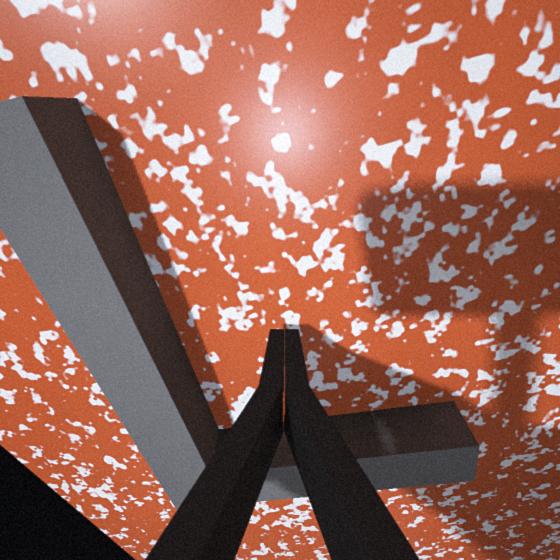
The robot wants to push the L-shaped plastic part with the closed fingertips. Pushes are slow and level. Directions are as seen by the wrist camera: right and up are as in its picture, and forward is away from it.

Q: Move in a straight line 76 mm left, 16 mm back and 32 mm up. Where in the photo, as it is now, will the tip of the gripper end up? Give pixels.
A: [28, 257]

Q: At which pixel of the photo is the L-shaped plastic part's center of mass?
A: [227, 398]

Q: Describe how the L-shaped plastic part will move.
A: It slides, and turns counterclockwise by about 20° (seen from above).
